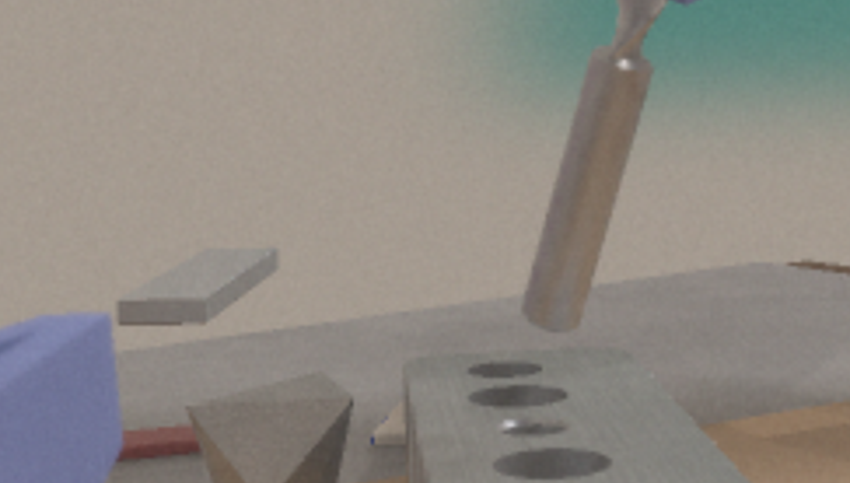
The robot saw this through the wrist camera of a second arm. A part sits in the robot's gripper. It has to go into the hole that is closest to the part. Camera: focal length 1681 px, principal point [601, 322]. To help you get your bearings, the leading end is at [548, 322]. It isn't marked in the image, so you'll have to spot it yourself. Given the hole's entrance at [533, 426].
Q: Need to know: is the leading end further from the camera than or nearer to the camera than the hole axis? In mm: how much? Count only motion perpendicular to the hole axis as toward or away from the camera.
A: Hard to tell from this view: probably between 5.0 mm nearer and 7.0 mm further. A closer look or another angle would help.

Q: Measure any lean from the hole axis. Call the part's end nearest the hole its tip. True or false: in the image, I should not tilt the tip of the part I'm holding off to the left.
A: True

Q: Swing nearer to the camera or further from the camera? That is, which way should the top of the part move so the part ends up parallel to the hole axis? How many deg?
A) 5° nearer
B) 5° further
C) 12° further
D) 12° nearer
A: C

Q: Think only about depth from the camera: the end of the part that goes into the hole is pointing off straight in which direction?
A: Away from the camera
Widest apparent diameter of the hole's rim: 64 px
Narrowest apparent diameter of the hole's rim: 15 px
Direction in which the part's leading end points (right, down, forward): [-0.27, 0.90, 0.35]
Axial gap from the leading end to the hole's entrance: 19.5 mm
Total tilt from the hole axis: 20°
